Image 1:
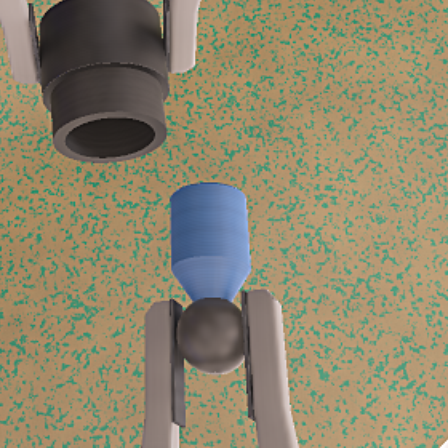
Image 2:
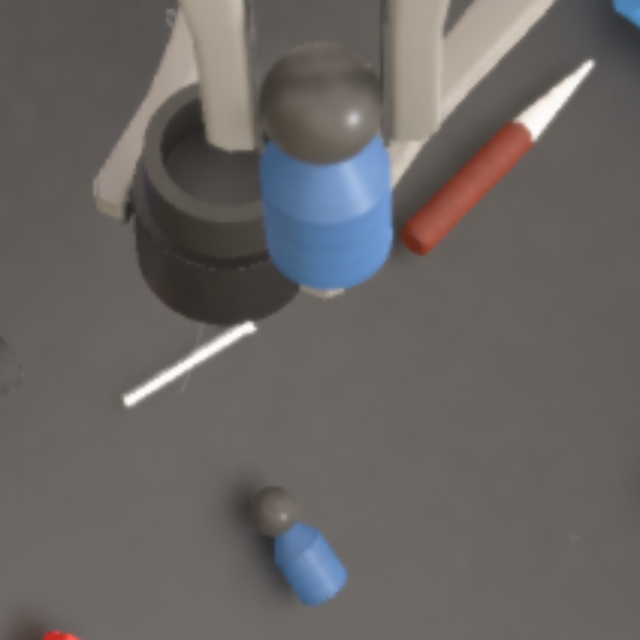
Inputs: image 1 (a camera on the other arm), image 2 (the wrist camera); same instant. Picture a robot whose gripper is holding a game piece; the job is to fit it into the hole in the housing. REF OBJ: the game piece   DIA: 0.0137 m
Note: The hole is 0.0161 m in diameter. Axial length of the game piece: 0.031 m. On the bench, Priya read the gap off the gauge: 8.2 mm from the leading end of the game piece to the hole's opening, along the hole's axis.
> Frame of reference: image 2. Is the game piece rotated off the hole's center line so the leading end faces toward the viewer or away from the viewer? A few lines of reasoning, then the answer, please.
If it were straight, the game piece would be seen about 29° from end-on
It's seen about 32° from end-on
Its back end leans 32 - 29 = 3° away from the viewer, so its leading end points toward the viewer
Final answer: toward
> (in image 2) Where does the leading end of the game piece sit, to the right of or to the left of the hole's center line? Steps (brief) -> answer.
Leading end at [329, 238], hole at [227, 147]
Gap along the axis ≈ 8.2 mm
Pushed straight in, it lands at [324, 272]
Its miss has a component of 105.1 px to the right
Scale that way ≈ 8.59 px/mm
Offset = 105.1 / 8.59 = 12.2 mm
Final answer: right
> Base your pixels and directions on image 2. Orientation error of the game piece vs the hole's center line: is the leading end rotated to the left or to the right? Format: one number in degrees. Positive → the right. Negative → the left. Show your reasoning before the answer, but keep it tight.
Leading end at [329, 238]
30 mm back along its center line: [319, 70]
If it were straight, that would be at [347, 86]
The difference has a component of 28.4 px to the left
At about 10.43 px/mm, that's 28.4 / 10.43 = 2.7 mm
Its back end leans asin(2.7 / 30) = 5° that way, so its leading end points to the right
Final answer: 5
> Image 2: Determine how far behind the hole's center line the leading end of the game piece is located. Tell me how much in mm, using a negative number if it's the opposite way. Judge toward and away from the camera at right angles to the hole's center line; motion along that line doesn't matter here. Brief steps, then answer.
Image 2: leading end at [329, 238], hole at [227, 147]
Image 1: leading end at [207, 197], hole at [110, 138]
Let g be the gap along the axis, d the offset away from image 2's camera, and s the offset to the right in image 2
s ≈ 12.2 mm
In image 2 it looks -9.7 mm out along the axis: 0.52 g + 0.85 d - 0.05 s = -9.7
In image 1 it looks 12.1 mm out along the axis: 0.9 g - 0.41 d - 0.14 s = 12.1
Solving: g = 8.2 mm, d = -15.7 mm
Final answer: -15.7
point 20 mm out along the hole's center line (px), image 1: [120, 248]
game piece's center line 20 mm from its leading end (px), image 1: [212, 307]
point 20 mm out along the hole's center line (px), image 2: [229, 52]
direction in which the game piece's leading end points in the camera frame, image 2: [0.07, 0.66, 0.75]
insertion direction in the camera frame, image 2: [-0.01, 0.61, 0.79]
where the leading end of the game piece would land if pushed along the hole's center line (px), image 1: [201, 156]
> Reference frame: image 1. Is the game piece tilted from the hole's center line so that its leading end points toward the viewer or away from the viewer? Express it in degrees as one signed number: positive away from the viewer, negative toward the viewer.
2
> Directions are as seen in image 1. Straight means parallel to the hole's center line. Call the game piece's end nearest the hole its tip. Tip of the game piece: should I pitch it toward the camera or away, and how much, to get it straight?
Toward, 2°
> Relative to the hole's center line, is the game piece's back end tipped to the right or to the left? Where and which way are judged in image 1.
left
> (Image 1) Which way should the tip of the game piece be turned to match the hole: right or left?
Left
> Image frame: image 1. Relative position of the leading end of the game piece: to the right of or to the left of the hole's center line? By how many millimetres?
16.1 mm right
